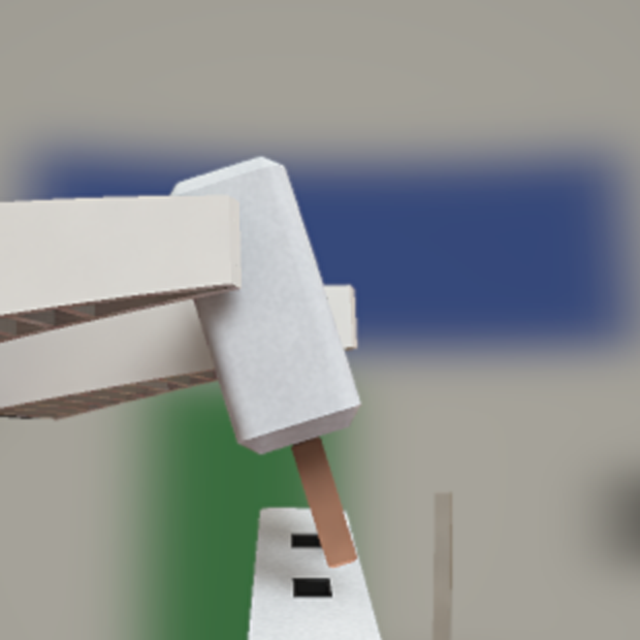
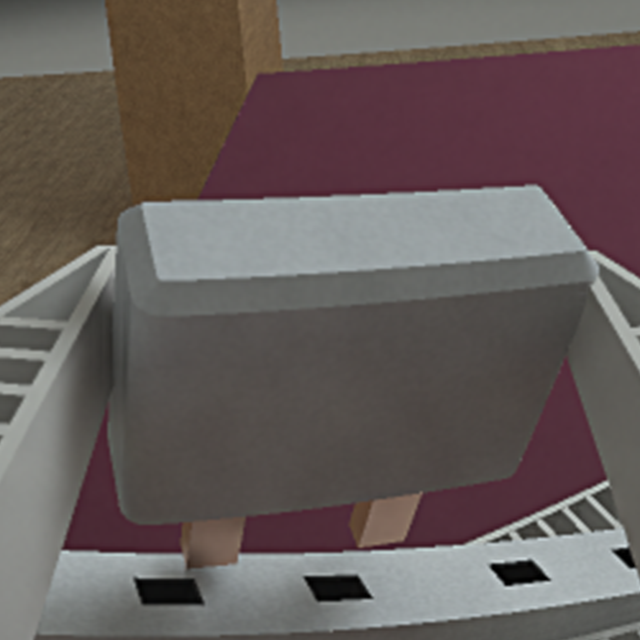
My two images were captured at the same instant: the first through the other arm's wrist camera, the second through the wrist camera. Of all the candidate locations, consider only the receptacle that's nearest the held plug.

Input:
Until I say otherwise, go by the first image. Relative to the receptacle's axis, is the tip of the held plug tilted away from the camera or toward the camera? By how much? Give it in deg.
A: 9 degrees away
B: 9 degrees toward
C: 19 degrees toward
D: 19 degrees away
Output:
B
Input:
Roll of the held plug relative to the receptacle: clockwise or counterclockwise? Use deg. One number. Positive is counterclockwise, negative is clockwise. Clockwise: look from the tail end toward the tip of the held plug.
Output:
-1
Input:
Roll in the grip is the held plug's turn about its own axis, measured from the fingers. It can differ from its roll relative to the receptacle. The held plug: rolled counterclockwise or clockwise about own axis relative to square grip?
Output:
Counterclockwise
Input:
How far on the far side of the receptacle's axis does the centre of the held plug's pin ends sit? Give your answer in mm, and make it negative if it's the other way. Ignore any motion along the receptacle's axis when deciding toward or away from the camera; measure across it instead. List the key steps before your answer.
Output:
The first image: tip at (340, 549), receptacle at (309, 562)
The second image: tip at (293, 546), receptacle at (255, 591)
Let g be the gap along the axis, d the offset away from the first image's camera, and s the offset to the right in the first image
s ≈ 4.5 mm
In the first image it looks 2.0 mm out along the axis: 0.95 g + 0.33 d - 0.01 s = 2.0
In the second image it looks 3.2 mm across the axis (right is positive): -0.93 d - 0.37 s = 3.2
Solving: g = 4.0 mm, d = -5.2 mm
=> -5.2
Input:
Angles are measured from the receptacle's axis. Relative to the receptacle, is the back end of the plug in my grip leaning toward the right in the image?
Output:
No
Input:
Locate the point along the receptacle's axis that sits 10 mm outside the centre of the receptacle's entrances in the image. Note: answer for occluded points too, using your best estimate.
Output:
(311, 499)
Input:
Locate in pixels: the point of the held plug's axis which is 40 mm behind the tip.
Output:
(258, 287)
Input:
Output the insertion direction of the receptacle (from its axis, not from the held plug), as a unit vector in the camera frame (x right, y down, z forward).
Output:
[-0.01, 0.97, 0.23]
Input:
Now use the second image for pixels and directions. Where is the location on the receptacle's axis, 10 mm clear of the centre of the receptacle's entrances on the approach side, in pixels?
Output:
(272, 528)
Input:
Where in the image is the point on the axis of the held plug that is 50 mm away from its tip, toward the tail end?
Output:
(366, 247)
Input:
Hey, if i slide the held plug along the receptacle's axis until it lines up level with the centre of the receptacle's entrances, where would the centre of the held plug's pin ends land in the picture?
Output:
(287, 570)
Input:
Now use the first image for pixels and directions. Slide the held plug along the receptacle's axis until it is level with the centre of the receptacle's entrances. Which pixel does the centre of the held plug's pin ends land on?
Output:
(339, 574)
